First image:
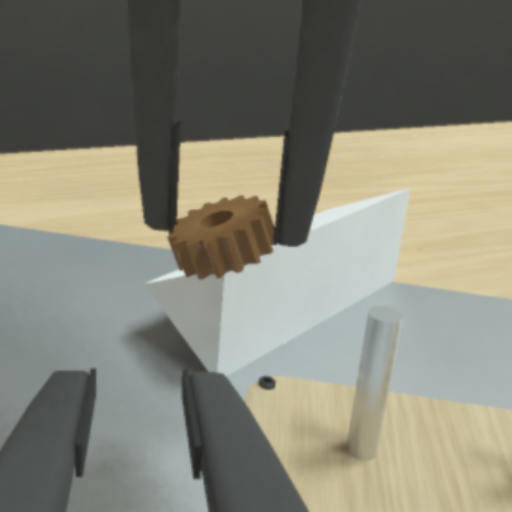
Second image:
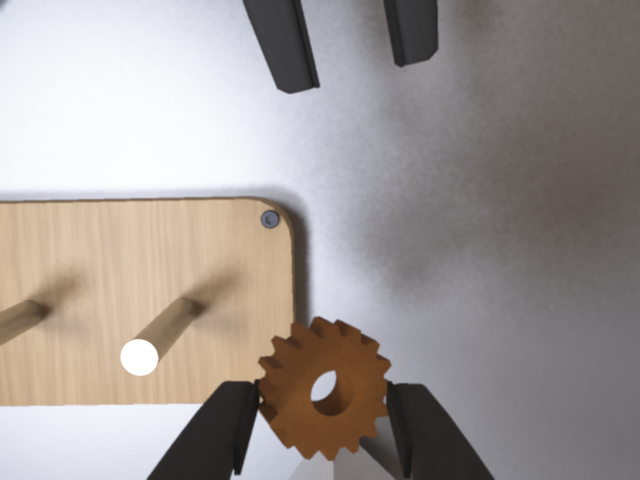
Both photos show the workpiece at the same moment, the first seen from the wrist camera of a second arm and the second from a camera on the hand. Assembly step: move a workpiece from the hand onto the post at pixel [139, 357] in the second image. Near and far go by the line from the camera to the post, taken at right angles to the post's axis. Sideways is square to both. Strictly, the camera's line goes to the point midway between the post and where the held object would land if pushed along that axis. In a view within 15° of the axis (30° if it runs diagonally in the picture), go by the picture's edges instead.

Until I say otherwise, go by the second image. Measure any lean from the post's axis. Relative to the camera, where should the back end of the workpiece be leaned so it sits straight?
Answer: Away from the camera
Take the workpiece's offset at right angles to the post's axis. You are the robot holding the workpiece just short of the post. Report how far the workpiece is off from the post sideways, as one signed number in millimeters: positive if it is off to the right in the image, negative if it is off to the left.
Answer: +33.7 mm
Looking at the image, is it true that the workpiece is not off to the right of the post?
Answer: No
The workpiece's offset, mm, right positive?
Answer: 33.7 mm
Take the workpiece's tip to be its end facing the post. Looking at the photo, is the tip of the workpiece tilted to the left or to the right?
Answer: To the left.
